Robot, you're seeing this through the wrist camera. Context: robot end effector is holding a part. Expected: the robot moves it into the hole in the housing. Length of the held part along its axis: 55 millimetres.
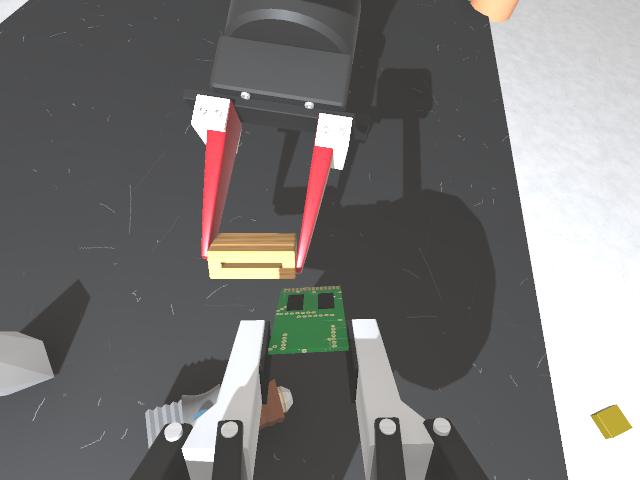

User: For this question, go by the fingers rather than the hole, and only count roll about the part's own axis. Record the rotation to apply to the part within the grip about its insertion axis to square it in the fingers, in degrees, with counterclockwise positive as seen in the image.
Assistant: -3°
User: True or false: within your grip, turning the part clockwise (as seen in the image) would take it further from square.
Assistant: False
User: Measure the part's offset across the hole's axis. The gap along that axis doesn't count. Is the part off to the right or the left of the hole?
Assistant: It's off to the right.
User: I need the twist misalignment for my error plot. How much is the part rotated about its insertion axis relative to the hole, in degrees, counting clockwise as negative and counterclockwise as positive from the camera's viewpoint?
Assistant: 4°
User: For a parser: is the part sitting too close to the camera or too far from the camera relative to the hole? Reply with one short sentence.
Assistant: It is too far from the camera.
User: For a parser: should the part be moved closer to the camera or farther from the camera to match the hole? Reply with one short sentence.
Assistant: It should be moved closer to the camera.
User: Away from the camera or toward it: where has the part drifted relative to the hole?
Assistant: Away from it
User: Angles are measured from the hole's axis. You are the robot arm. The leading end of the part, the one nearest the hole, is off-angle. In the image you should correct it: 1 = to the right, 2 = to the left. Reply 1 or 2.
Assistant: 2
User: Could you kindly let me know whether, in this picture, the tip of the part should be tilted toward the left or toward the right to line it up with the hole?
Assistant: The tip should be tilted toward the left.
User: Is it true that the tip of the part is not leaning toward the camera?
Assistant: Yes
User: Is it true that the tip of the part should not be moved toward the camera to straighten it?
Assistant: No
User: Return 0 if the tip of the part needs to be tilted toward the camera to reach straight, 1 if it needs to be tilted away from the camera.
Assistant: 0
